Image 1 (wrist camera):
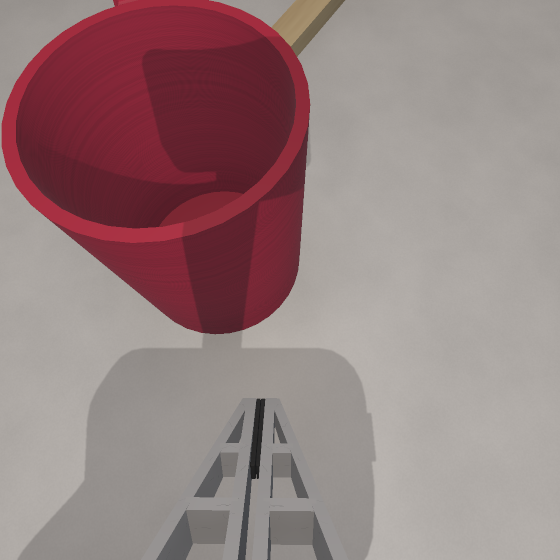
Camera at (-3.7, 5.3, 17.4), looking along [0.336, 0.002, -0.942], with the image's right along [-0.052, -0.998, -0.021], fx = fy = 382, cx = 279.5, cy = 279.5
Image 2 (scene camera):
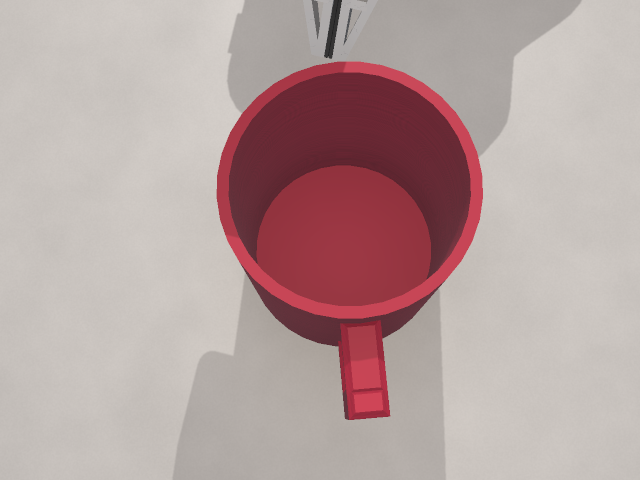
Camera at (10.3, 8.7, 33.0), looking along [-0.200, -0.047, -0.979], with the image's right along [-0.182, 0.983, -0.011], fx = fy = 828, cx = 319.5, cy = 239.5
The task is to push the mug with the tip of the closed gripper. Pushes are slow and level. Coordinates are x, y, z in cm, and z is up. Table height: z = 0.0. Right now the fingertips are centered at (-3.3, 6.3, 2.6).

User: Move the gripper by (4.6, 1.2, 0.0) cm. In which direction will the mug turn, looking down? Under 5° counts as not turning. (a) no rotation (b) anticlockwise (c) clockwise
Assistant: a

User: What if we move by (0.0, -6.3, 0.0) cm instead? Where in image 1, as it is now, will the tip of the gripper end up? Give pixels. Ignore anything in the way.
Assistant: (432, 395)
